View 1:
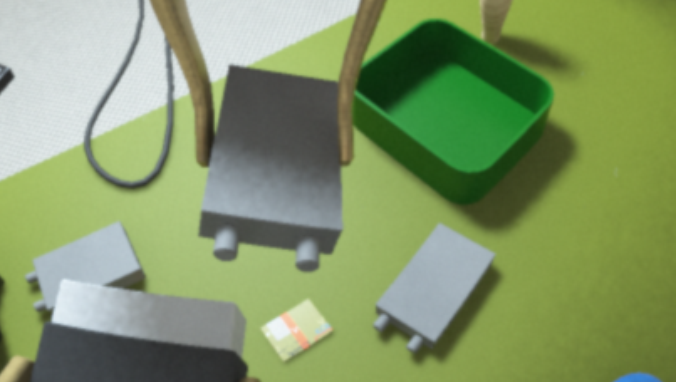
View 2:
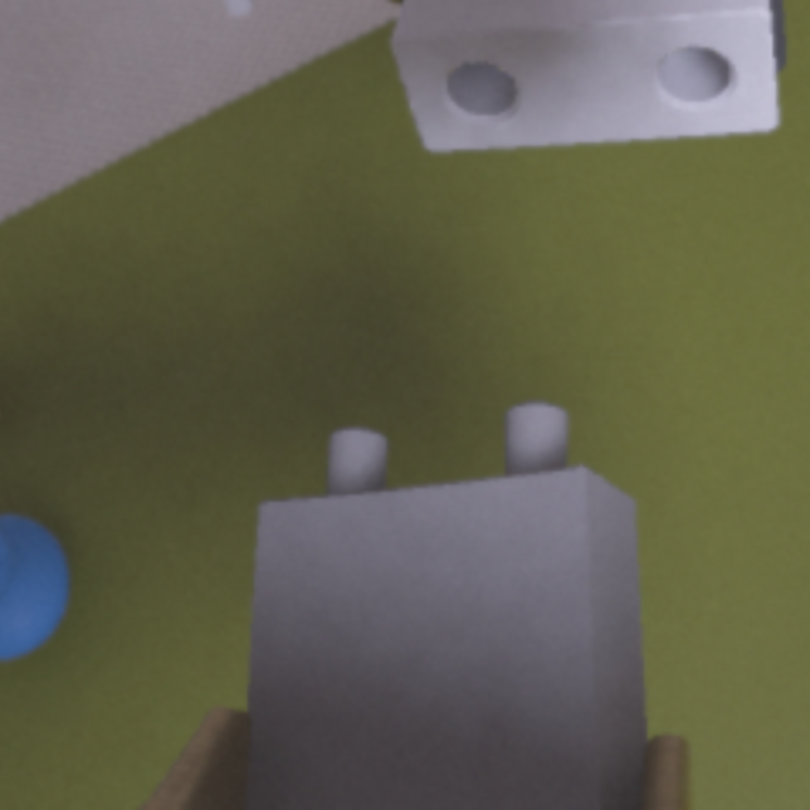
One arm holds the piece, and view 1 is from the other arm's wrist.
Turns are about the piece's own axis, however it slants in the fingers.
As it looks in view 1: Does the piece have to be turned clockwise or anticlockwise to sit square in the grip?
Anticlockwise
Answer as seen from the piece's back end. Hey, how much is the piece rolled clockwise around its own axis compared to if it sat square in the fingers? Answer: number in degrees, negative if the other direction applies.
-17.1
